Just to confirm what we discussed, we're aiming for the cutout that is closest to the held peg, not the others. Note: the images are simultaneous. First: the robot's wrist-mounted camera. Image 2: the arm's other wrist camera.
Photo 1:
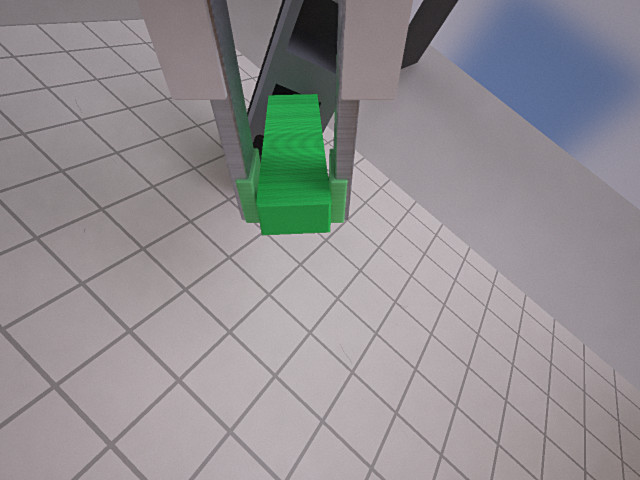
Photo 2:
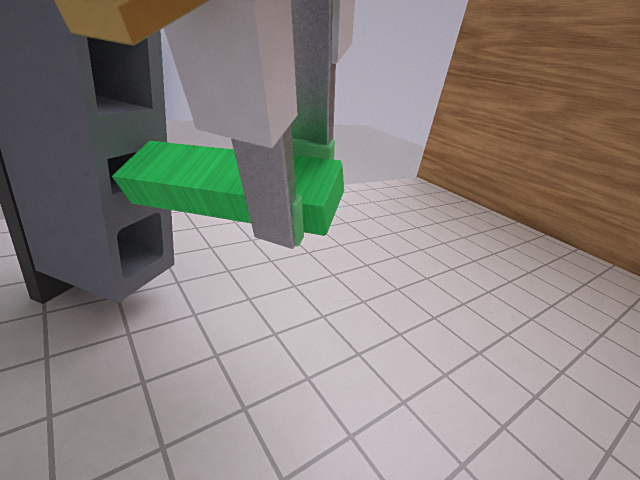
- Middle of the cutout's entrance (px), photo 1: [293, 105]
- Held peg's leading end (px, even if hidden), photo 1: [293, 108]
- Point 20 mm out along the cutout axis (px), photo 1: [292, 122]
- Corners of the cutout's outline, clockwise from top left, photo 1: [275, 83], [321, 102], [310, 125], [266, 108]
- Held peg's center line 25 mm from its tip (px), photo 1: [294, 125]
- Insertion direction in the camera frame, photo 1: [0.00, -0.78, 0.62]
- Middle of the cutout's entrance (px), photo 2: [134, 170]
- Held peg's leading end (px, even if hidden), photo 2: [138, 171]
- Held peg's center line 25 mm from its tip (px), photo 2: [176, 176]
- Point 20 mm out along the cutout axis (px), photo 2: [164, 178]
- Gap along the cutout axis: 2.9 mm
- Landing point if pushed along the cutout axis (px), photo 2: [134, 170]
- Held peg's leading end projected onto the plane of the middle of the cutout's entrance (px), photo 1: [294, 105]

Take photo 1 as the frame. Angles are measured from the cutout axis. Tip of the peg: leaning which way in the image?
Left

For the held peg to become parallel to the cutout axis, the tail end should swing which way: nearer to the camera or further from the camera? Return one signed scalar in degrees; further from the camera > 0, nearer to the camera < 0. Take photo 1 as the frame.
7

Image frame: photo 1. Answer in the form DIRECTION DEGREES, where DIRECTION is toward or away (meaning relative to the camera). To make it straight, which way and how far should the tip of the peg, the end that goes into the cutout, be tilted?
toward 7

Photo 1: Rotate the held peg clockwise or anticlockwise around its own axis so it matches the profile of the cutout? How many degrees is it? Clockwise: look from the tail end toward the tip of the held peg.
Clockwise, 24°

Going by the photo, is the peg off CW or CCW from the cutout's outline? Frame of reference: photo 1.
It's off 24° CCW.

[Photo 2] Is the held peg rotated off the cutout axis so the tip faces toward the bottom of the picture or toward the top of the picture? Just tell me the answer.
Down
